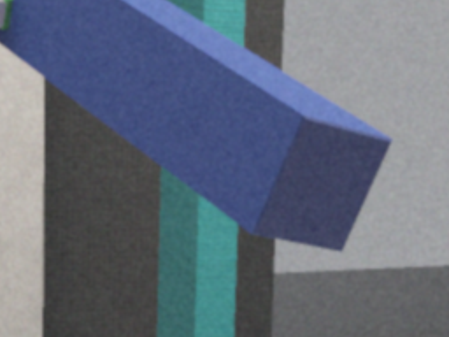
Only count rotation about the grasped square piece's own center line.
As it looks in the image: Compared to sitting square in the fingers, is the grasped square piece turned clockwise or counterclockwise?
clockwise
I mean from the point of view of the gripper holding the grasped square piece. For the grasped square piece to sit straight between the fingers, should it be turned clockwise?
yes
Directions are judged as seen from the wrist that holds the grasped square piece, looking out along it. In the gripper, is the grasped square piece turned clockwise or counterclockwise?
counterclockwise
